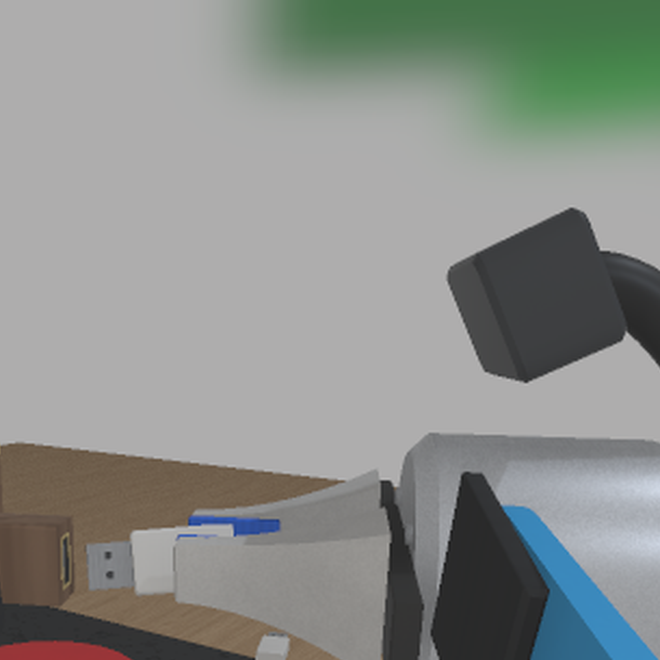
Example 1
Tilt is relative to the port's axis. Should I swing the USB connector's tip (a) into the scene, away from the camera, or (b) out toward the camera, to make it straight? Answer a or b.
a
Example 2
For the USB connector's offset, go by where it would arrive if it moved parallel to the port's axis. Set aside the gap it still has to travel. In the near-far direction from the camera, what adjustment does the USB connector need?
Move it nearer the camera.
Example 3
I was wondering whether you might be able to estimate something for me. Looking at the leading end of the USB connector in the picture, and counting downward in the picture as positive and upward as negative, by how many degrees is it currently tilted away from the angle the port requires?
+8°
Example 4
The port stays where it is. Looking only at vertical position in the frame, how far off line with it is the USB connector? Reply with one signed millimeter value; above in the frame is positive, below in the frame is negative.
-1 mm
